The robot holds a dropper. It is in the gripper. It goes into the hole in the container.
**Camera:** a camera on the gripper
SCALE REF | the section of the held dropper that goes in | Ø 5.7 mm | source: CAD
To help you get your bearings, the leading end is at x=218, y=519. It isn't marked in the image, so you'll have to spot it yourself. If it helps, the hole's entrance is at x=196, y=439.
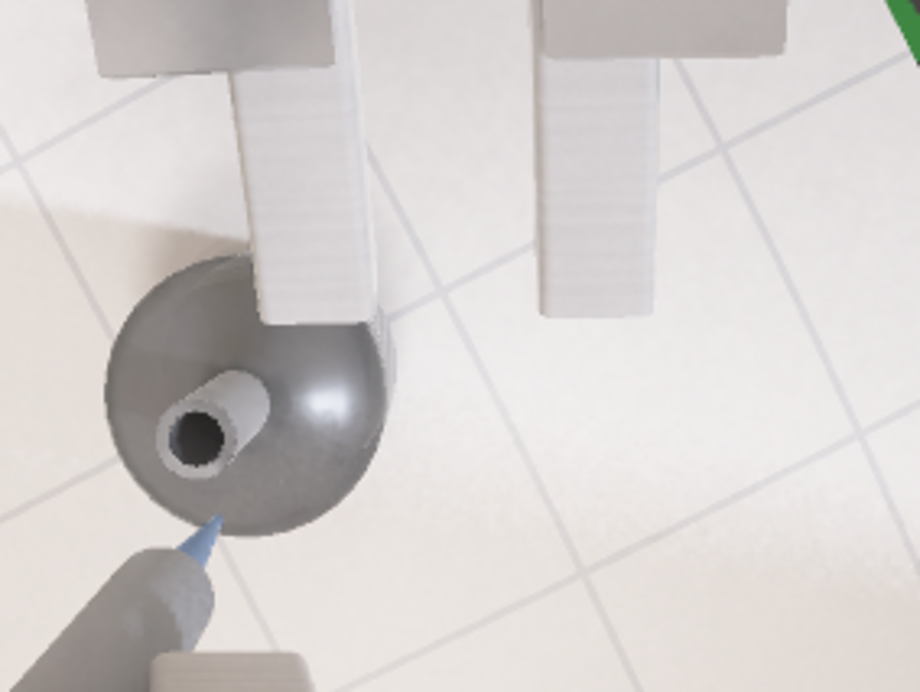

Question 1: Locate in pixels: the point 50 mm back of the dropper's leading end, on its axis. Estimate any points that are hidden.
x=149, y=616

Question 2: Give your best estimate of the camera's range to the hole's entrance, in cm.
22.7 cm

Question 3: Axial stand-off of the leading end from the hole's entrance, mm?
Can't tell exactly when looking along the axis: roughly 0 to 22 mm. A side view would settle it.

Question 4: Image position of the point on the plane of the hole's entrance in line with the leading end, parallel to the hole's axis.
x=230, y=503

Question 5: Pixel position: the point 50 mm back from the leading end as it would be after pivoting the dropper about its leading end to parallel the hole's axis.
x=150, y=607

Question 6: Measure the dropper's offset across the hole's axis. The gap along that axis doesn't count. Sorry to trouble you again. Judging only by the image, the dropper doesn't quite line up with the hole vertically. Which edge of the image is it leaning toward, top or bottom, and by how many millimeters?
Bottom, 7.8 mm

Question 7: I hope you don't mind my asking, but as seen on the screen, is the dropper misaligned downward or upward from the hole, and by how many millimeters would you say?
Downward, 7.8 mm
